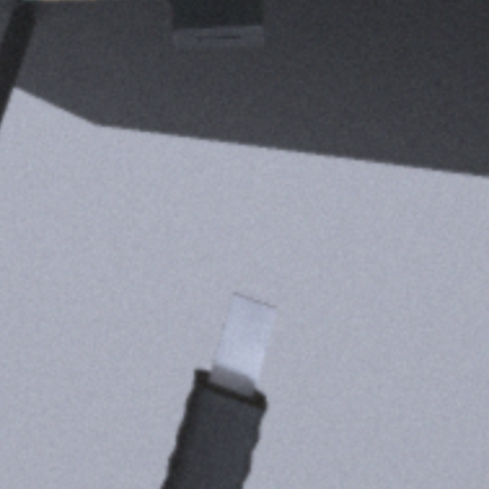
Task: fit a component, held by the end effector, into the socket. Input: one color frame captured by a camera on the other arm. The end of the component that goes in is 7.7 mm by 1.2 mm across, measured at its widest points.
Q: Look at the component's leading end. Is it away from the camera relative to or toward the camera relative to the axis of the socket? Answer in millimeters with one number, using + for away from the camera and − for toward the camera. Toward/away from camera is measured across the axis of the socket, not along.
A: -0.3
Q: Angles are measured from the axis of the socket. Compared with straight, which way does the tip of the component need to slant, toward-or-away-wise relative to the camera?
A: Away from the camera
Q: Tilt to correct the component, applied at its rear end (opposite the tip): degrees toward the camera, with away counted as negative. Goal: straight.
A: 8.9°
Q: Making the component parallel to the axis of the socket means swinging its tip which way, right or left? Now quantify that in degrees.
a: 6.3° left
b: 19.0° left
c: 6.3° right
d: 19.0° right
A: b
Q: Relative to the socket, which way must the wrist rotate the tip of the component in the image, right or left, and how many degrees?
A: Left, 19.0 degrees
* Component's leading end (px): (255, 300)
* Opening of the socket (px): (218, 38)
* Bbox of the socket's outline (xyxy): [197, 36, 240, 41]
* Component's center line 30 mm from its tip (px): (204, 480)
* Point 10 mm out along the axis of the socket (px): (220, 88)
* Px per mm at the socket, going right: 5.1
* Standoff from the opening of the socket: 47.9 mm
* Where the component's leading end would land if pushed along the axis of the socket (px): (242, 37)
